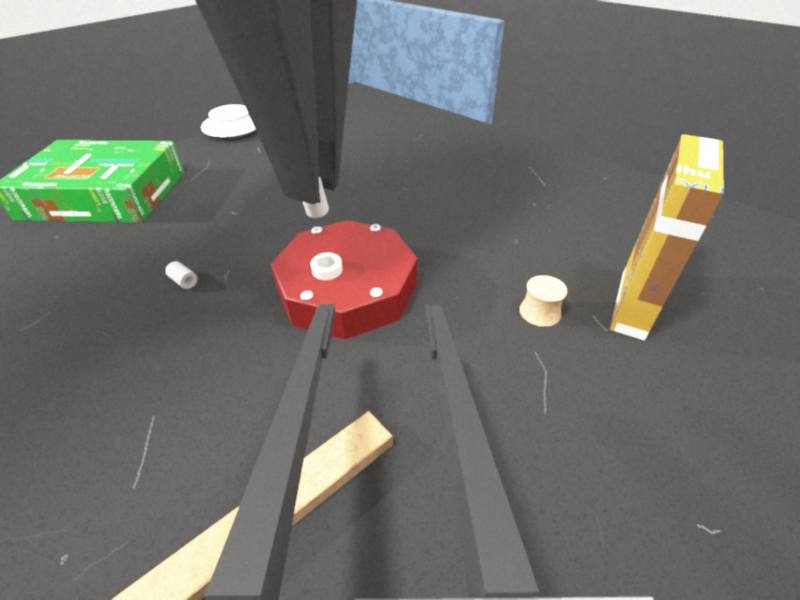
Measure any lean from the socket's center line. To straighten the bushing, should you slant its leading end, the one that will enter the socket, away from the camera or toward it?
toward

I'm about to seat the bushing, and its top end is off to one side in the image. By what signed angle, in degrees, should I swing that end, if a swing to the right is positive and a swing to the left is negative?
6°

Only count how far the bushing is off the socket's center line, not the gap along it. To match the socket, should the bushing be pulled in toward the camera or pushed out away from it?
Pushed out
